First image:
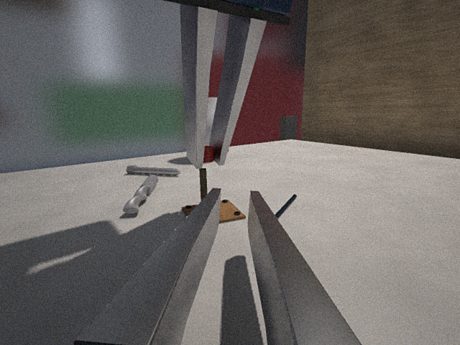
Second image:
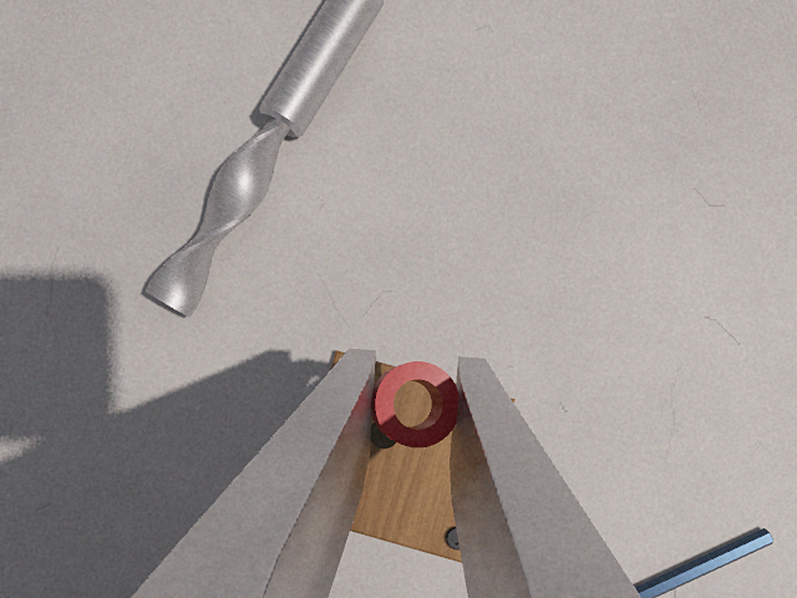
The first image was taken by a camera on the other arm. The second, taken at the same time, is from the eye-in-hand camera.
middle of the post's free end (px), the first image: (202, 168)
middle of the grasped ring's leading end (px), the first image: (204, 161)
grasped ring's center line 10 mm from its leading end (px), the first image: (204, 149)
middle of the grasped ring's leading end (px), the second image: (409, 403)
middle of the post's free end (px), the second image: (384, 433)
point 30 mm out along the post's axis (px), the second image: (377, 440)
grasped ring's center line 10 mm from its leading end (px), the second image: (415, 404)
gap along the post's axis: 5.2 mm
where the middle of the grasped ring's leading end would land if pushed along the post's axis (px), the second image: (409, 403)
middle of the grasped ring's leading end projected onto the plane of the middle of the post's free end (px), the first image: (204, 166)
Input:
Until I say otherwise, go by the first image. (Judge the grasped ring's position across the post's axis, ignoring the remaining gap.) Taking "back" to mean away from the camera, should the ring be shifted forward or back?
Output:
forward
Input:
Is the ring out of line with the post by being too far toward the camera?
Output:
No
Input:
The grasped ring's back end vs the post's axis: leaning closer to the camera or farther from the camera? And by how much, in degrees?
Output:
farther, 3°
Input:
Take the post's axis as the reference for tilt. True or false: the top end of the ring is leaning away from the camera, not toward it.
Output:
True
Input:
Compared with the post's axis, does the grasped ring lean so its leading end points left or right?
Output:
left
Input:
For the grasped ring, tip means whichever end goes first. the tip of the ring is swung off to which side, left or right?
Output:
left
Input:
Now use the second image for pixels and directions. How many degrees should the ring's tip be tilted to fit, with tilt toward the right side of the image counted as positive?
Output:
7°
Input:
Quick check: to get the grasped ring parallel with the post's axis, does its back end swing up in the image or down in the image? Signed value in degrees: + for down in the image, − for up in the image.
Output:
-1
